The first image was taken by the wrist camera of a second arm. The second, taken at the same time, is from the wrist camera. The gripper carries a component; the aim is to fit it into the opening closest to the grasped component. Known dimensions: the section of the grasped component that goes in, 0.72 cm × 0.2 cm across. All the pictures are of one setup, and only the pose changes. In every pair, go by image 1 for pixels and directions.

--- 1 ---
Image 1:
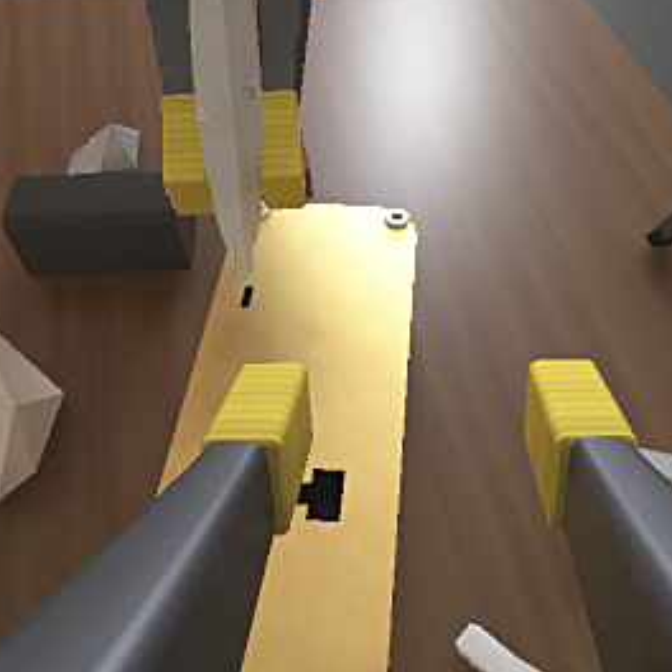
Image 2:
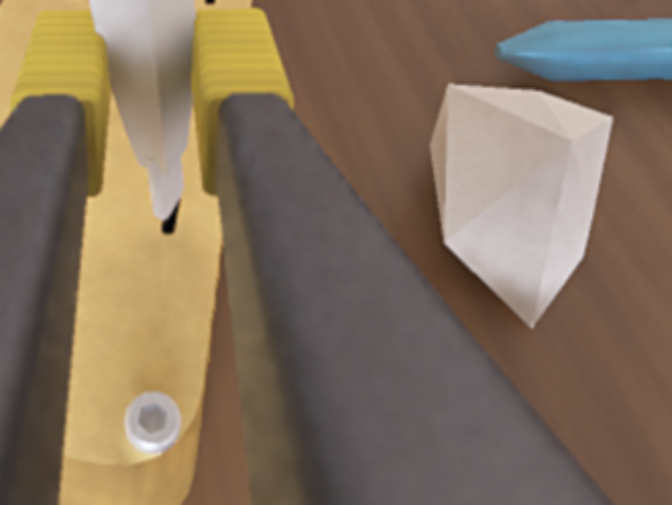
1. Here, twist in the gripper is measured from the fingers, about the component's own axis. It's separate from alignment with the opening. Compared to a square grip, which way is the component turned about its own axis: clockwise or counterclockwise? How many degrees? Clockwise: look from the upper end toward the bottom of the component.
30° clockwise
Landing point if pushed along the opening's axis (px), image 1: (248, 291)
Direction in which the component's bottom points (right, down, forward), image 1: [-0.13, 0.56, 0.82]

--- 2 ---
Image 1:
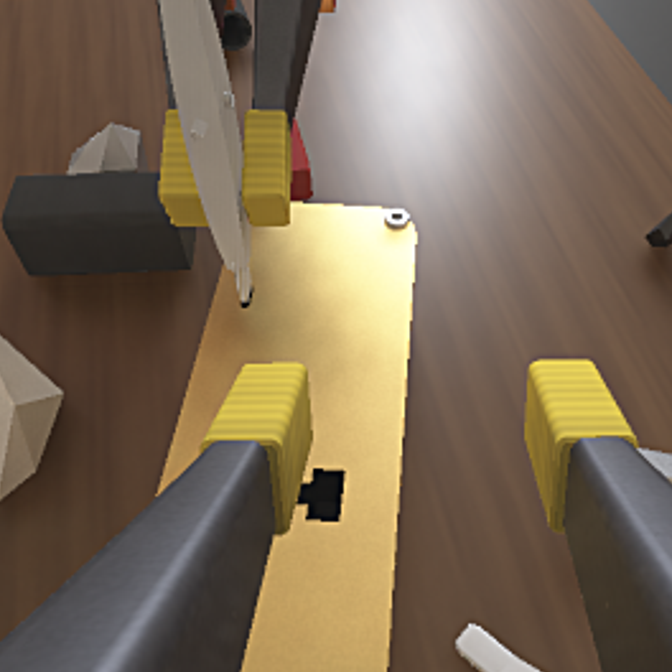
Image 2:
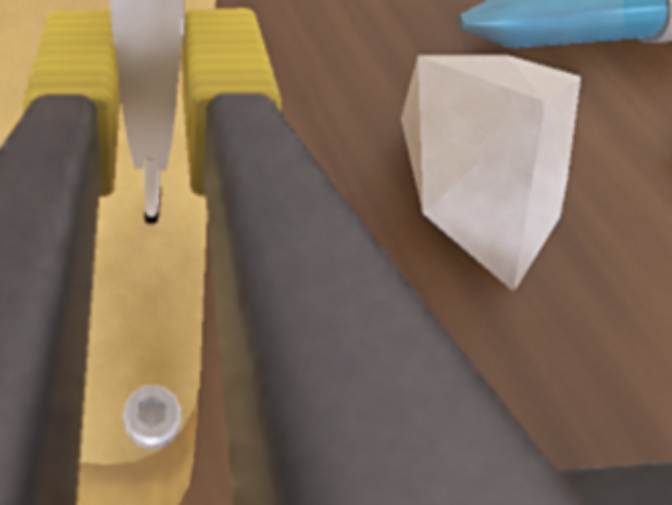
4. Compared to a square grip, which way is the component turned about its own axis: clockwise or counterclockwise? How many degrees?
5° clockwise
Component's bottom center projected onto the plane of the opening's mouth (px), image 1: (247, 296)
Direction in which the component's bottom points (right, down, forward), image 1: [-0.04, 0.59, 0.81]

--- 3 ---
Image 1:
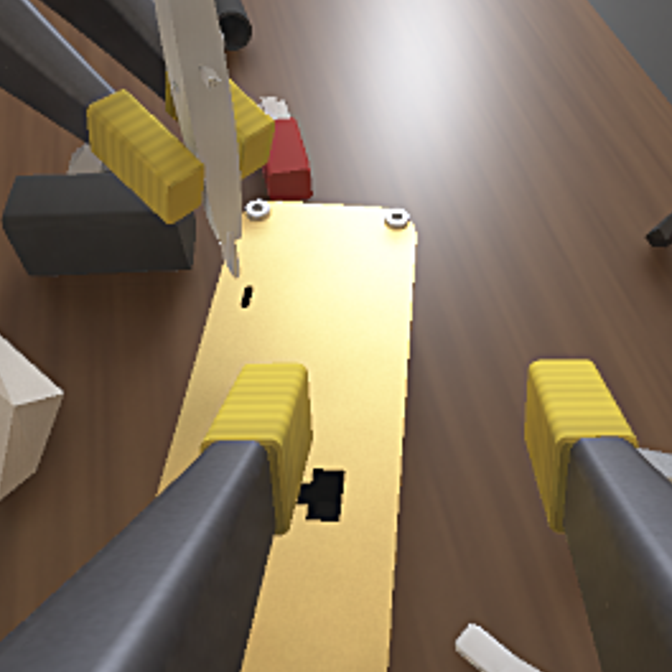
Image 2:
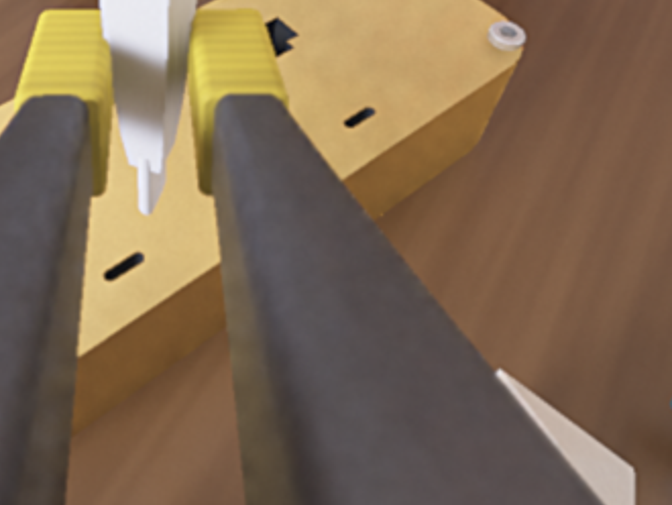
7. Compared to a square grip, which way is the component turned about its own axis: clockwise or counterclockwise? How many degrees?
22° clockwise
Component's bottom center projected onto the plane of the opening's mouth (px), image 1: (242, 312)
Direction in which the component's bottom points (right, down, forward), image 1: [-0.07, 0.59, 0.81]

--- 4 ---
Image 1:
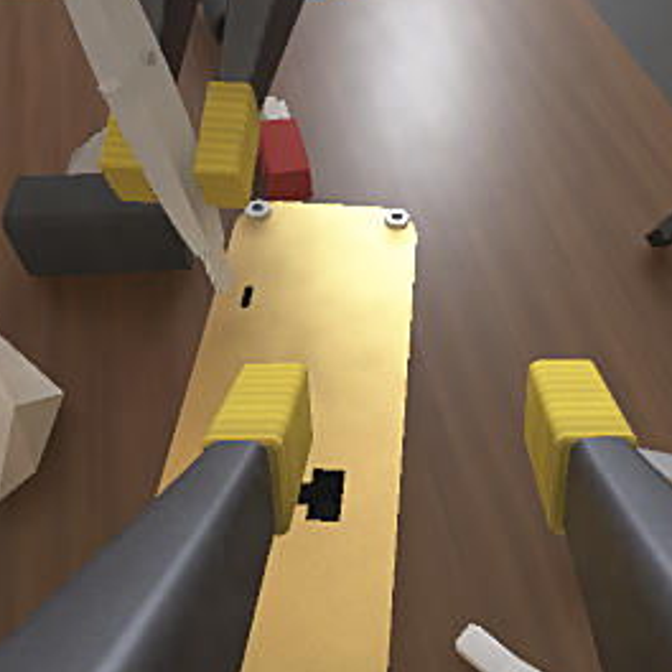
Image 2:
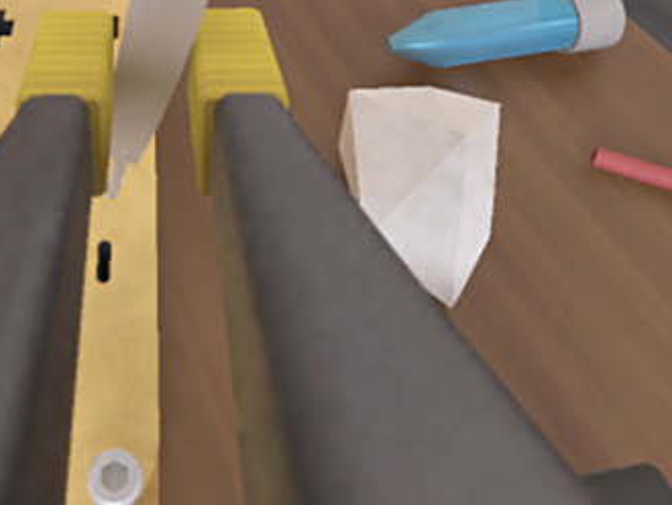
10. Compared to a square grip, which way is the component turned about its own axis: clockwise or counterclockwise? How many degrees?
13° clockwise
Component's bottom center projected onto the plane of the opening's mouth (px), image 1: (234, 316)
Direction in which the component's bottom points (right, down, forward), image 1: [0.15, 0.66, 0.74]

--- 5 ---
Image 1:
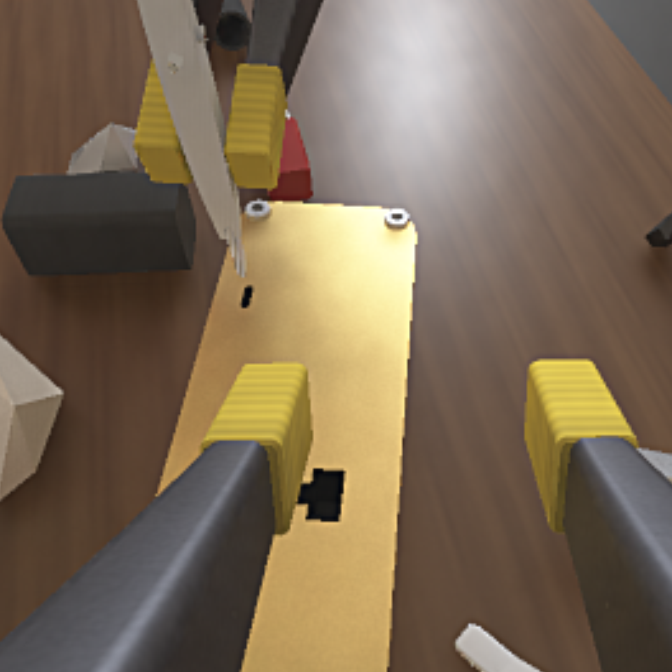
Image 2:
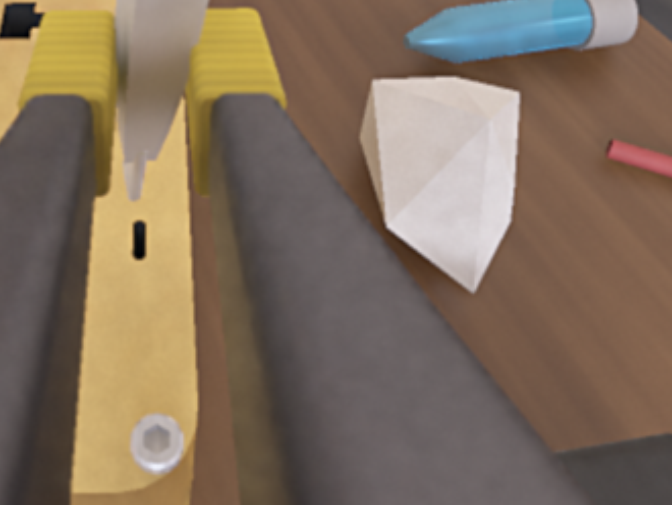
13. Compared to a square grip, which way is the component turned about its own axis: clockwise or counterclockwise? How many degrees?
10° counterclockwise
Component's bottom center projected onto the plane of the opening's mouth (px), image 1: (250, 303)
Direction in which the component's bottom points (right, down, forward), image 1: [0.06, 0.68, 0.73]

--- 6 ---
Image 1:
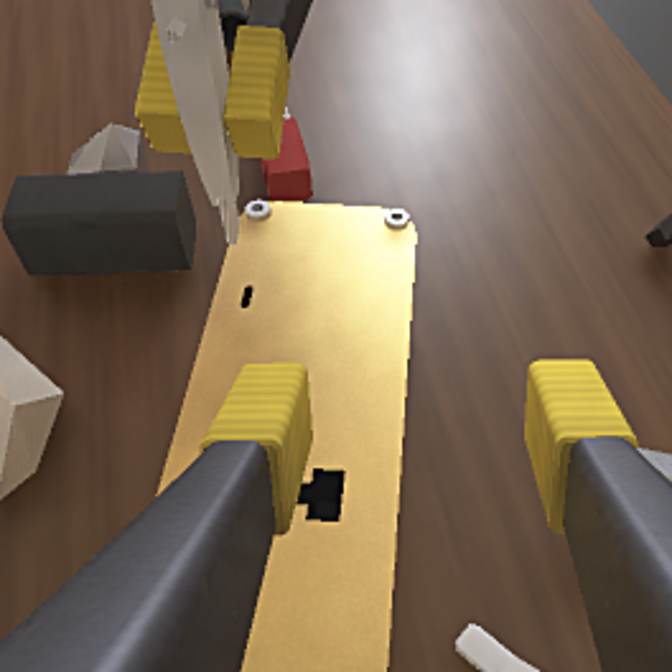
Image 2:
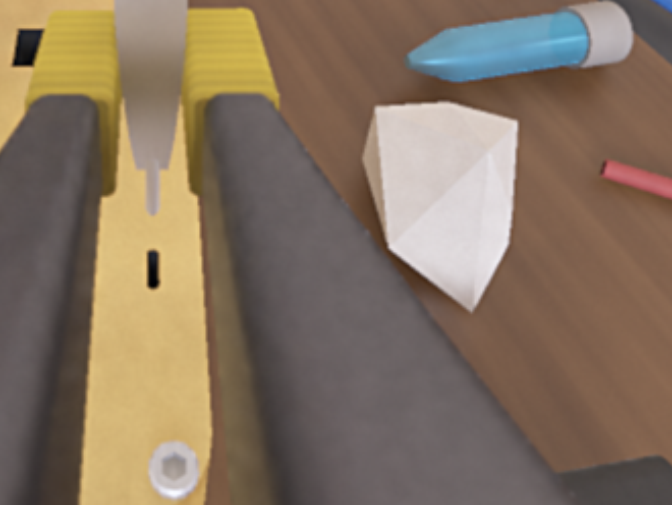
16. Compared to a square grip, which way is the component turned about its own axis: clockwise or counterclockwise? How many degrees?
0°
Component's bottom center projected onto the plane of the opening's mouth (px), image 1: (247, 296)
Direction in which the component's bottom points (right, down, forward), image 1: [-0.04, 0.59, 0.81]
